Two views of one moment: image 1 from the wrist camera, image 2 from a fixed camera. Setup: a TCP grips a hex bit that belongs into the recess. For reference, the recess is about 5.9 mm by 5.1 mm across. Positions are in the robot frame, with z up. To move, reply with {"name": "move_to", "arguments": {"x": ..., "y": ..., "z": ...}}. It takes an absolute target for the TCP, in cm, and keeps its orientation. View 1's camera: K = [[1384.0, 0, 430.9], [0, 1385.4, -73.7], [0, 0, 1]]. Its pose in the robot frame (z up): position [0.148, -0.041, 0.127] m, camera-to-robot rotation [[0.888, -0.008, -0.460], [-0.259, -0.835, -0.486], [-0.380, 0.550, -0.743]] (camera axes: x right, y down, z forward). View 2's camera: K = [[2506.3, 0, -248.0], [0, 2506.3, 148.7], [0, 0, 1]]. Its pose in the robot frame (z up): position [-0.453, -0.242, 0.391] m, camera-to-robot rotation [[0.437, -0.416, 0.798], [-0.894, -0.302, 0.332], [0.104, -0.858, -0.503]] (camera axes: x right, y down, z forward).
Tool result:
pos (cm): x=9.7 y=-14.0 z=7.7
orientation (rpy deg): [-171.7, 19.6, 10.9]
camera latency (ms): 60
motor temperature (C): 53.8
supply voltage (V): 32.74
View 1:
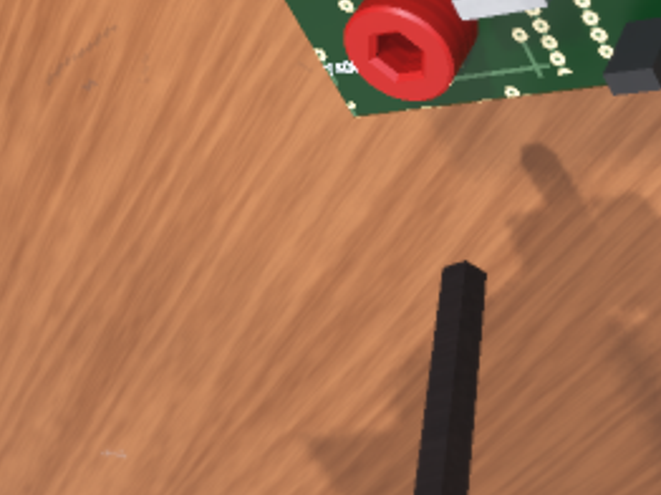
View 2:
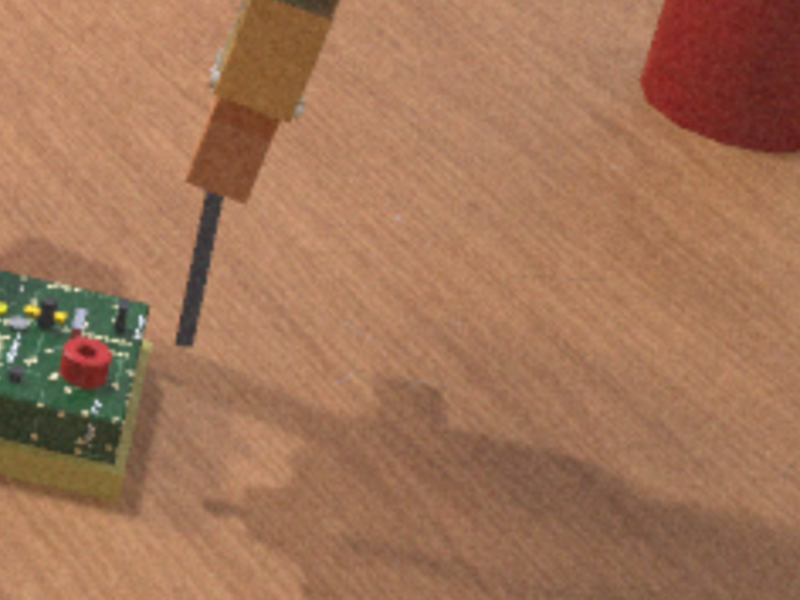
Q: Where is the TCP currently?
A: x=9.7 y=-14.0 z=7.7
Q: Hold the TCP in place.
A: {"name": "move_to", "arguments": {"x": 9.7, "y": -14.0, "z": 7.7}}
